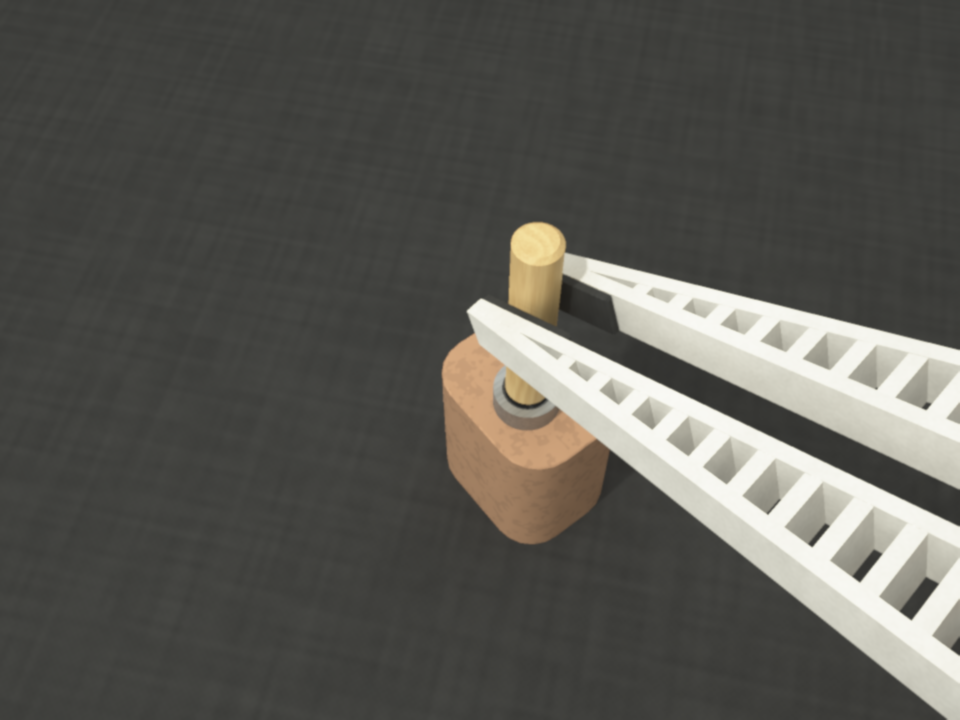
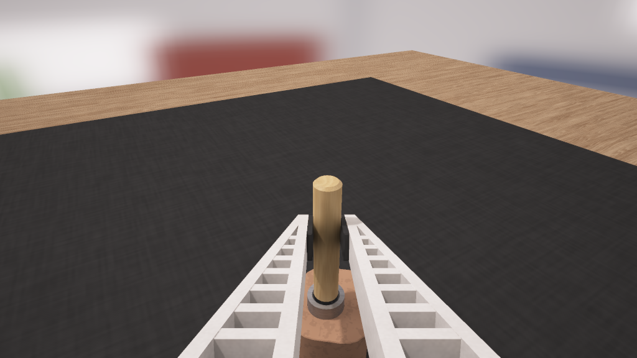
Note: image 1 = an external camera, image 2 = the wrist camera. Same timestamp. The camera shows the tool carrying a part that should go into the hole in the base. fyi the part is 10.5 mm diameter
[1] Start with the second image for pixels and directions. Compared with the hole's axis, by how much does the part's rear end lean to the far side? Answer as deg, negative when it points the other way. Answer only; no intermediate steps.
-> 0
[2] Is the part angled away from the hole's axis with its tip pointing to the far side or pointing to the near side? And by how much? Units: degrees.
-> 0°
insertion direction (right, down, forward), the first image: [0.00, 0.52, 0.85]
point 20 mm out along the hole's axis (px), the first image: (530,341)
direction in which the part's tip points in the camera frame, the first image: [0.00, 0.52, 0.85]
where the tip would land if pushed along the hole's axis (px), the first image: (527,387)
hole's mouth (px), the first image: (527,387)
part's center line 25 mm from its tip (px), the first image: (531,329)
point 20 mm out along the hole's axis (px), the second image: (326,259)
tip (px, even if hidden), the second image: (325,293)
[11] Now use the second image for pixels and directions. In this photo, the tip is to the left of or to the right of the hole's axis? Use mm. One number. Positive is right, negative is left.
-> 0.0
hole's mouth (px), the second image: (325,294)
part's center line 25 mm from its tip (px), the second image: (326,249)
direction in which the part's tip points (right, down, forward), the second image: [0.00, 0.87, 0.50]
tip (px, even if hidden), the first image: (527,387)
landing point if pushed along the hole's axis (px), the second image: (325,294)
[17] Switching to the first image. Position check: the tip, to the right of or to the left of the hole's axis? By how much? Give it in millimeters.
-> 0.0 mm
